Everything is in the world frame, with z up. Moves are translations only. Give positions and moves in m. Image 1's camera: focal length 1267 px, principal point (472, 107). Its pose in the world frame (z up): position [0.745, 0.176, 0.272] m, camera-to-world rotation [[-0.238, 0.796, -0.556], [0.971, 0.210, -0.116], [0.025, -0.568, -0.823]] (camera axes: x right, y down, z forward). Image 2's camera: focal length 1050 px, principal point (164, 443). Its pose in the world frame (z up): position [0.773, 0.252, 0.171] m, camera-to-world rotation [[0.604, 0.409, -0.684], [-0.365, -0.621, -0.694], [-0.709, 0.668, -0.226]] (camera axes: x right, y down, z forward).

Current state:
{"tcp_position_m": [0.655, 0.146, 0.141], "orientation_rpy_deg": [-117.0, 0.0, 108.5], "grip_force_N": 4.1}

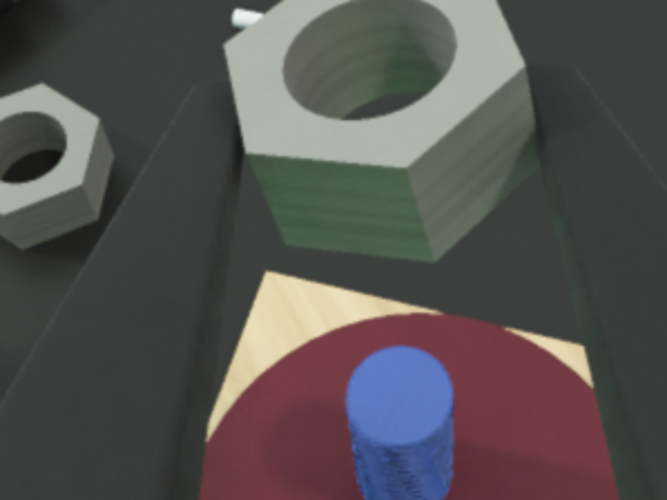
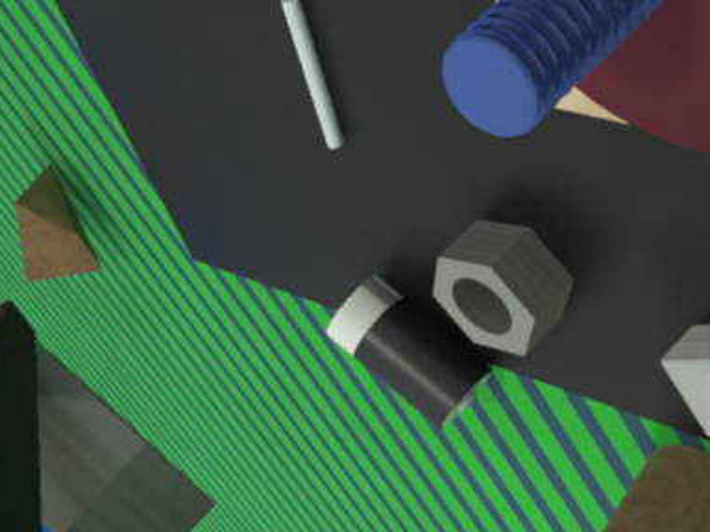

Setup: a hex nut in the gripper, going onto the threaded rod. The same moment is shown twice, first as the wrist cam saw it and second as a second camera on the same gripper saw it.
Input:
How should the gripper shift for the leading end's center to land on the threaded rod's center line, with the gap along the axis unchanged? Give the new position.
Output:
[0.654, 0.144, 0.141]
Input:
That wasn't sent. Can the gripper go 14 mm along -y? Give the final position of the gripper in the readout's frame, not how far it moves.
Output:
[0.655, 0.132, 0.141]
